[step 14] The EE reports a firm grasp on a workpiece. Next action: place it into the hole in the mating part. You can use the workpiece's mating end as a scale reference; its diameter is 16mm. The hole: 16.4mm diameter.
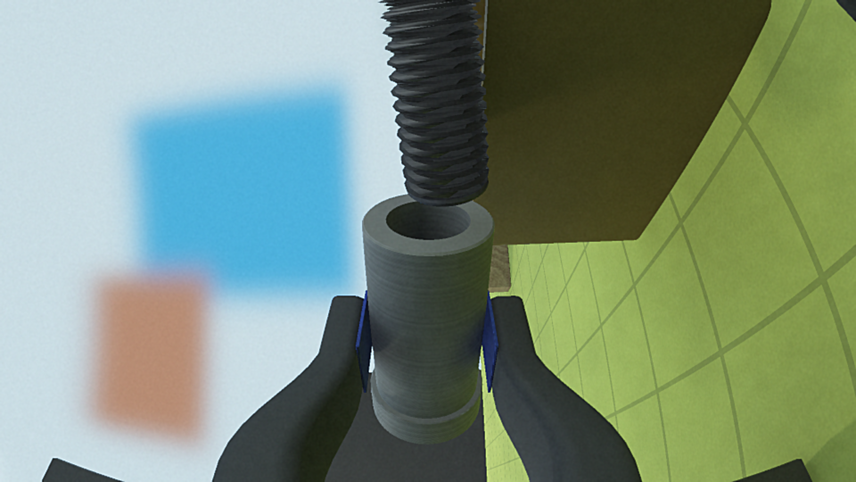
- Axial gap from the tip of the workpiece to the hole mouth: 7 mm
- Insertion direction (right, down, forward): [-0.01, 0.86, 0.51]
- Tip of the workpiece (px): (447,185)
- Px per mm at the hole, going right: 5.2
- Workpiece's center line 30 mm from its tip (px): (431,23)

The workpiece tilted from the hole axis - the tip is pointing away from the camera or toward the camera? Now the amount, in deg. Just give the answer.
Away, 7°

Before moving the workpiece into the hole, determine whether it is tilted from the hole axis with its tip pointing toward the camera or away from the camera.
Away

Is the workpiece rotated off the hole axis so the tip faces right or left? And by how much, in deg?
Right, 6°

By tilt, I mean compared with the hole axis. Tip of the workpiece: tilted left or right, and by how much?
Right by 6°
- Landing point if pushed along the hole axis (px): (446,218)
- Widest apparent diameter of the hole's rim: 85 px
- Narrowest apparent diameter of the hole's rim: 39 px
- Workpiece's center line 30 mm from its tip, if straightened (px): (451,21)
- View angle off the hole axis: 63°
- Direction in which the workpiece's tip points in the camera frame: [0.10, 0.80, 0.60]
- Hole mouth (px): (428,218)
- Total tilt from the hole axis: 9°
